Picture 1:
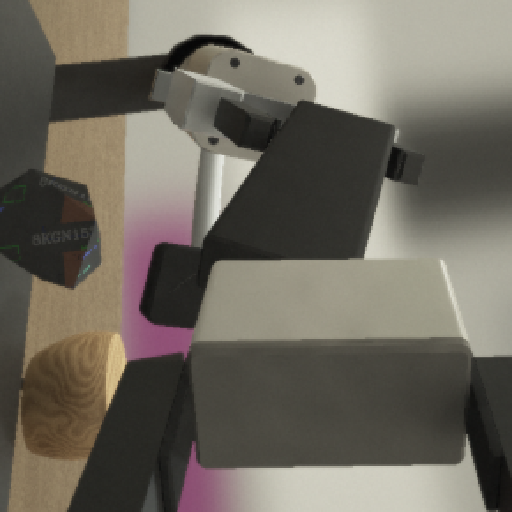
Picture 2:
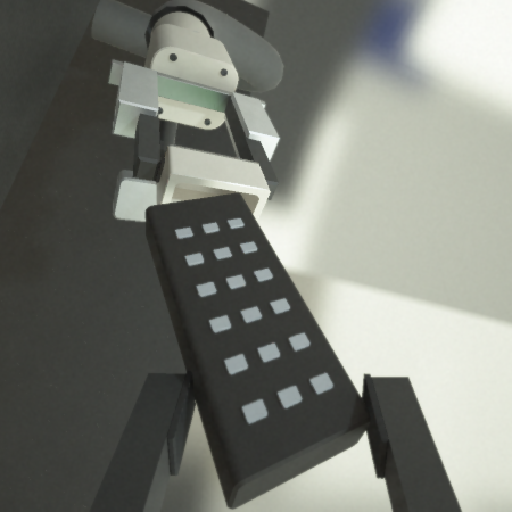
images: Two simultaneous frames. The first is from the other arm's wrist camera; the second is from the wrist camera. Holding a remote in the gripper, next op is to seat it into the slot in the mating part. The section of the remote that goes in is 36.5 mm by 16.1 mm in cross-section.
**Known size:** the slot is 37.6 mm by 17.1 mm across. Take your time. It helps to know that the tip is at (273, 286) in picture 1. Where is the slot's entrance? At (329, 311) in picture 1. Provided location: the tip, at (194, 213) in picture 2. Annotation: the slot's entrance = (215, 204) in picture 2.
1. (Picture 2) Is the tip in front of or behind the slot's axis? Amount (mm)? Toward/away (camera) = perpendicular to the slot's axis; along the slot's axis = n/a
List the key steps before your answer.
Picture 2: tip at (194, 213), slot at (215, 204)
Picture 1: tip at (273, 286), slot at (329, 311)
Let g be the gap along the axis, d the offset away from picture 2's camera, and s the offset to the right in picture 2
s ≈ -8.7 mm
In picture 2 it looks 1.8 mm out along the axis: 0.62 g + 0.78 d + 0.03 s = 1.8
In picture 1 it looks -12.7 mm across the axis (right is positive): 0.41 d + 0.91 s = -12.7
Solving: g = 18.0 mm, d = -11.7 mm
Final answer: 11.7 mm in front
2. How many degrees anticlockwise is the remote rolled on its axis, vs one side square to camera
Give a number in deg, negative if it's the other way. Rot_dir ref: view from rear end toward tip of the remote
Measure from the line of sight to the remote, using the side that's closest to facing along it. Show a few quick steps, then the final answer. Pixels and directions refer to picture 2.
Across its tip, its midline runs from (147, 221) to (237, 206)
Square to the camera, that would run from (150, 233) to (236, 195)
So it's rolled about 21° clockwise
Final answer: -21
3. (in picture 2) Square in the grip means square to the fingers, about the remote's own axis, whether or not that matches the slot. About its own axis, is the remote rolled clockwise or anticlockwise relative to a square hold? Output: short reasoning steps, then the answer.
Across its tip, its midline runs from (147, 221) to (237, 206)
Square in the fingers, that would run from (148, 228) to (237, 200)
So it's rolled about 11° clockwise
Final answer: Clockwise
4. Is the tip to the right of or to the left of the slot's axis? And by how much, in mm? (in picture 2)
8.7 mm left
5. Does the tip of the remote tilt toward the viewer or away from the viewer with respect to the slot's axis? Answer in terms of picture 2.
Toward
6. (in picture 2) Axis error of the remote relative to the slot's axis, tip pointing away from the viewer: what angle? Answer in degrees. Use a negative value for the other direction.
-5
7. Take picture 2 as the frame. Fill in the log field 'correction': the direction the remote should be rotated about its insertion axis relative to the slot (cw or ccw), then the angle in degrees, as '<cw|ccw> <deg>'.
cw 12
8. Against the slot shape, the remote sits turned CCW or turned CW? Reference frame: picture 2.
CCW
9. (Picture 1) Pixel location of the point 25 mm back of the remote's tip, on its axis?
(299, 226)
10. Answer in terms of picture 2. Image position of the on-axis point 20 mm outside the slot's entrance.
(221, 235)
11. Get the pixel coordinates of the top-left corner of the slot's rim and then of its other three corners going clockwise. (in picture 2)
(176, 181), (261, 195), (248, 224), (166, 213)
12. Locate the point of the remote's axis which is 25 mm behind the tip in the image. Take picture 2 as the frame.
(215, 261)
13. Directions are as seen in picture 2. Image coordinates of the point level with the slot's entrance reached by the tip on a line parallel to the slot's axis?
(190, 186)
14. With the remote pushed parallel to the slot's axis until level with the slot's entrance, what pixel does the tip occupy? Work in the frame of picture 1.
(266, 341)
